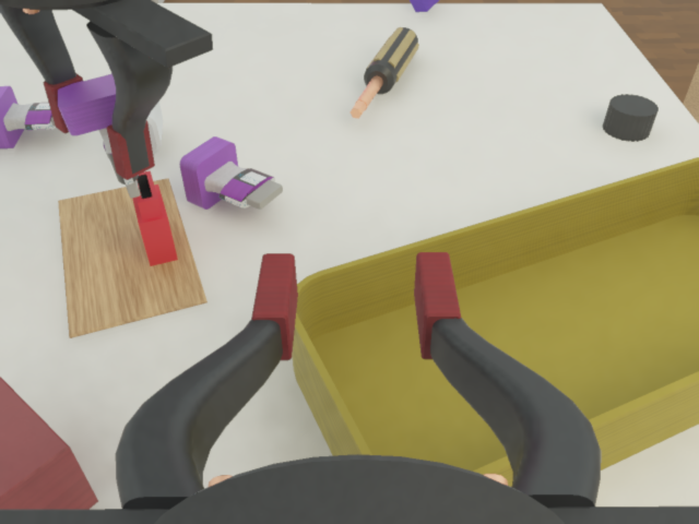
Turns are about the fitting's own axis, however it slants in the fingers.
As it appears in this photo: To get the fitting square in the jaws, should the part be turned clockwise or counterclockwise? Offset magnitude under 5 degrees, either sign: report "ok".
counterclockwise
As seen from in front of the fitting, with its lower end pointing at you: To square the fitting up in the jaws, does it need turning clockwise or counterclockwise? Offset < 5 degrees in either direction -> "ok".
clockwise
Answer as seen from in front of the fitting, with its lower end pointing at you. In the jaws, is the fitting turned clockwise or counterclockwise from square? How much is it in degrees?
counterclockwise, 27 degrees
